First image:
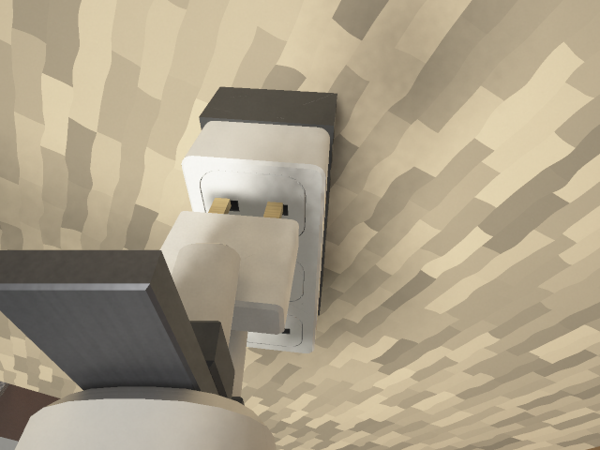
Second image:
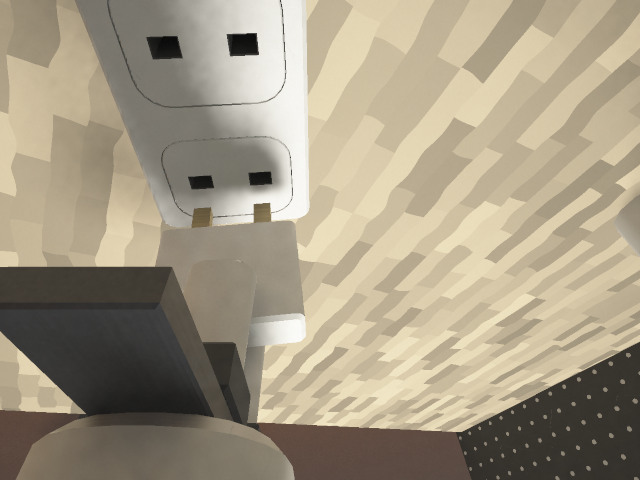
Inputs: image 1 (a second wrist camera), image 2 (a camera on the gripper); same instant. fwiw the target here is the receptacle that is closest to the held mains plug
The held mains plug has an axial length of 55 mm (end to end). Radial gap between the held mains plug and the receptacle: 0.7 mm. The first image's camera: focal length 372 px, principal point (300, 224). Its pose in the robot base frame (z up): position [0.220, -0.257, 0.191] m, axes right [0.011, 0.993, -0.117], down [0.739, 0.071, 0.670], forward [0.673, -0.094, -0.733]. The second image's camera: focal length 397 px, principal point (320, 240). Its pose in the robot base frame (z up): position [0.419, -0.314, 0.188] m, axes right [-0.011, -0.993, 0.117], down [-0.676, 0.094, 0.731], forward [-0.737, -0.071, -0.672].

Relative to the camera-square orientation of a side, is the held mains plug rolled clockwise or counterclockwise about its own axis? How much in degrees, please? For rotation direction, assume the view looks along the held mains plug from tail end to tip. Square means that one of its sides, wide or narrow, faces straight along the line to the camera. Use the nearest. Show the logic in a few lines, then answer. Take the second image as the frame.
Across its tip, its midline runs from (195, 211) to (270, 205)
Square to the camera, that would run from (194, 206) to (270, 210)
So it's rolled about 11° counterclockwise
Answer: 11° counterclockwise
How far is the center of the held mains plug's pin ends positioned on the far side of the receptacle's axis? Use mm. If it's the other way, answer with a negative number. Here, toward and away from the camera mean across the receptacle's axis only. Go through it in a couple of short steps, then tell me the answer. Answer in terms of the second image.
The second image: tip at (233, 208), receptacle at (231, 180)
The first image: tip at (249, 203), receptacle at (253, 207)
Let g be the gap along the axis, d the offset away from the second image's camera, and s the offset to the right in the second image
s ≈ 1.3 mm
In the second image it looks 10.4 mm out along the axis: 0.63 g + 0.78 d - 0.01 s = 10.4
In the first image it looks -1.1 mm out along the axis: 0.67 g - 0.74 d + 0.09 s = -1.1
Solving: g = 6.8 mm, d = 7.8 mm
Answer: 7.8
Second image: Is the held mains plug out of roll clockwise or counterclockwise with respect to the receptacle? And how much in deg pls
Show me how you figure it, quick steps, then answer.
Across its tip, its midline runs from (195, 211) to (270, 205)
Matched to the receptacle, that would run from (195, 211) to (270, 205)
So it's rolled about 0°
Answer: 0°
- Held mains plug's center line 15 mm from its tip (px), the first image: (240, 227)
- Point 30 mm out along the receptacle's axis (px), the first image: (237, 257)
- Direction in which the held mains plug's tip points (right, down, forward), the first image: [0.12, -0.67, 0.73]
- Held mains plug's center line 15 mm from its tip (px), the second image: (231, 237)
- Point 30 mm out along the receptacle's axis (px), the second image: (228, 238)
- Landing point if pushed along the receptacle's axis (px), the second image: (233, 196)
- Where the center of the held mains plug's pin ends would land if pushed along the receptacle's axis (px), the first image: (252, 193)
